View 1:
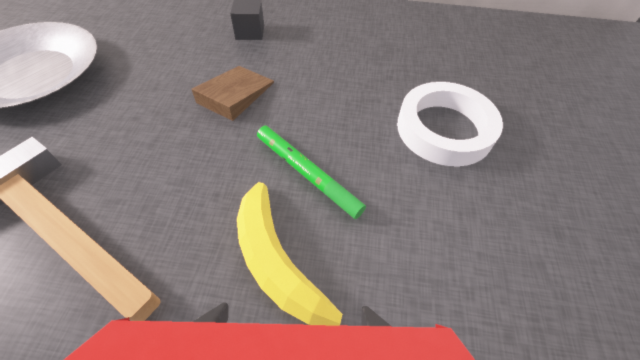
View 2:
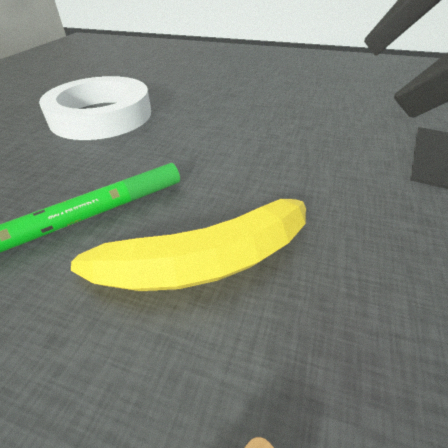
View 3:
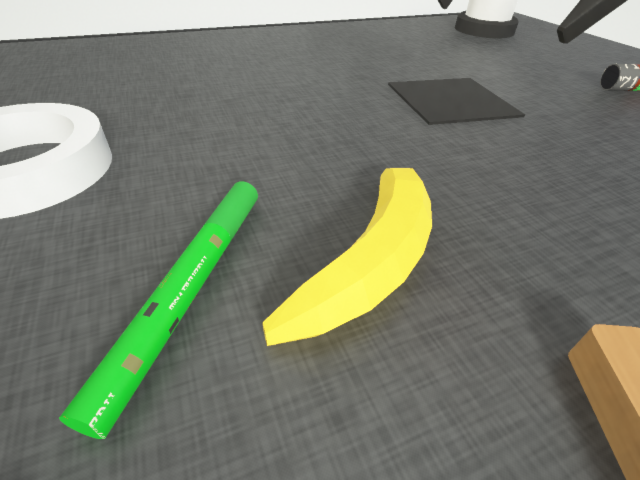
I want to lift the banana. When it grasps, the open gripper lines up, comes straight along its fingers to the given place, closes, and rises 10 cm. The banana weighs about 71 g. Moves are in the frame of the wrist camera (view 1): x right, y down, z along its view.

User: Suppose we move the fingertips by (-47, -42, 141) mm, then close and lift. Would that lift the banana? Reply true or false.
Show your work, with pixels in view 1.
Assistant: Open fingertips: (218, 206) and (291, 207)
Their height above the table: 10 mm
Way in: clear.
The fingers overlap it by 25 mm from their tips.
Width at the pads: 28 mm
Once gripped, the pads press on it about 10° from head-on.
Weight: about 71 g
Center of mass: (272, 253)
The pads can hold that.
Answer: true
